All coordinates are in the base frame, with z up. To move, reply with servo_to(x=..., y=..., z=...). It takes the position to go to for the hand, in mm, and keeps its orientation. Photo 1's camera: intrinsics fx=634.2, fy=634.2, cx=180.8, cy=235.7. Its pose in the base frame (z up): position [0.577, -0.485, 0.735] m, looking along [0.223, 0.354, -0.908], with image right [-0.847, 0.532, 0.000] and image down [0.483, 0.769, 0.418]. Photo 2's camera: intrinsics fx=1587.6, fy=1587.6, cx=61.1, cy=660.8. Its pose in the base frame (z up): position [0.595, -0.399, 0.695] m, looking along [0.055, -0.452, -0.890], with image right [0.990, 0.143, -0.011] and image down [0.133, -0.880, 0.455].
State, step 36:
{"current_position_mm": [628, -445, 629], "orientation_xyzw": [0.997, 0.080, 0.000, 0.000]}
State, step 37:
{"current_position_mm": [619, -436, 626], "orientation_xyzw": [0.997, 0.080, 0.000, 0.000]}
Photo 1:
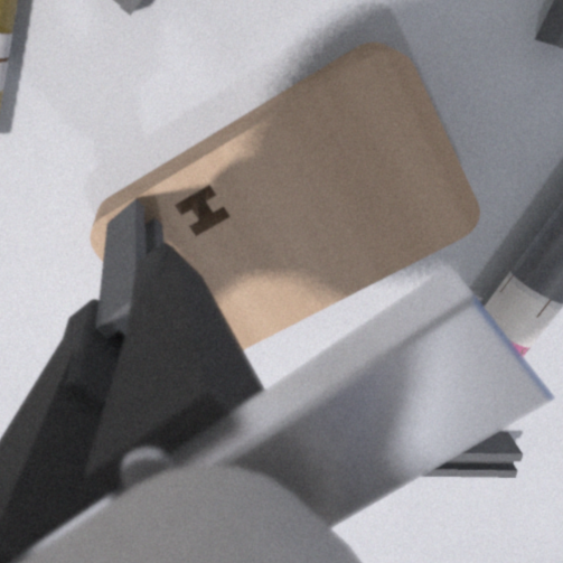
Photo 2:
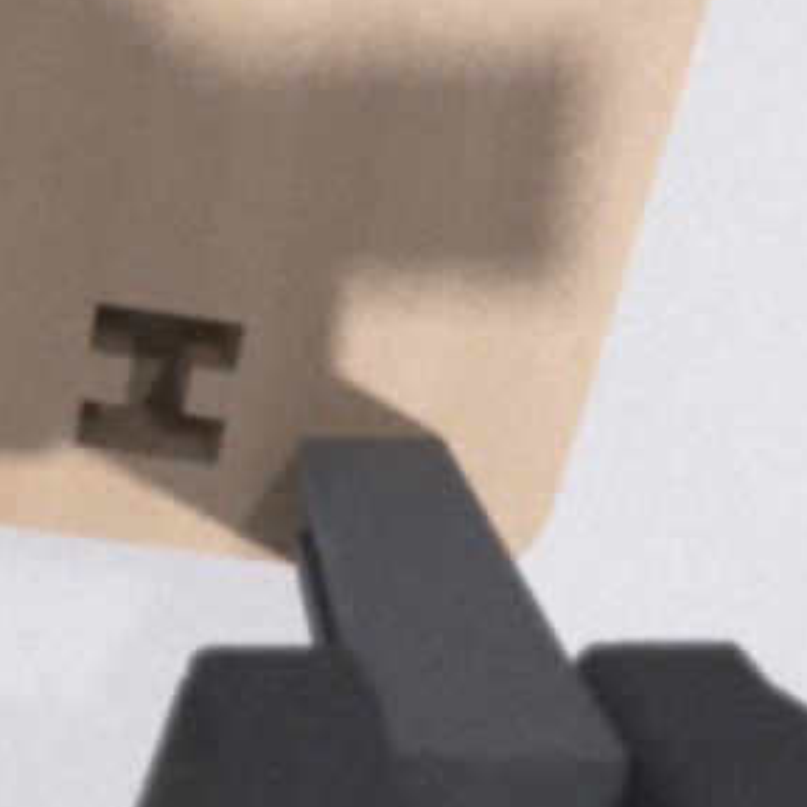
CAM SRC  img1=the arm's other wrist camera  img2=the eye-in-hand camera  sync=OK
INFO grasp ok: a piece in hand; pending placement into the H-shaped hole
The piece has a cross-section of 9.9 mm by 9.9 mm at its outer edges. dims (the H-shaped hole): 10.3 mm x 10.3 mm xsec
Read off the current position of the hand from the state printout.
[619, -436, 626]

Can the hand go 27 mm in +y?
servo_to(x=619, y=-409, z=626)
